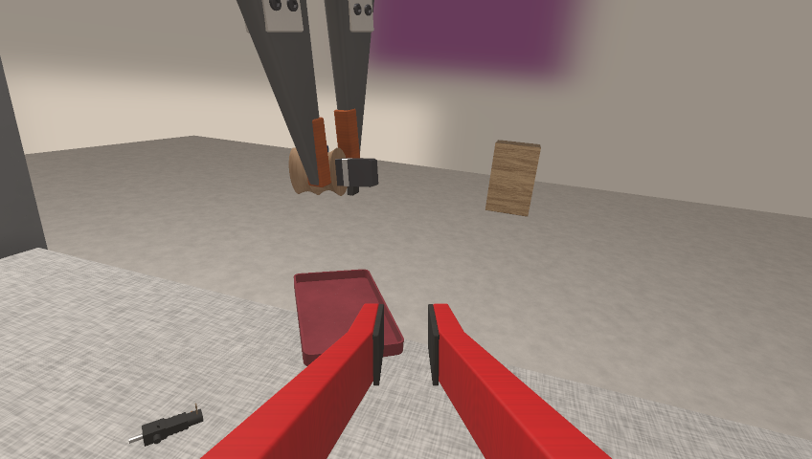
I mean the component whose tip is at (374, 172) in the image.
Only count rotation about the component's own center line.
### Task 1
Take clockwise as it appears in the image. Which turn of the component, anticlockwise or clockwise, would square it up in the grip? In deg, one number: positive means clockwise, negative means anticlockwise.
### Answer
-9
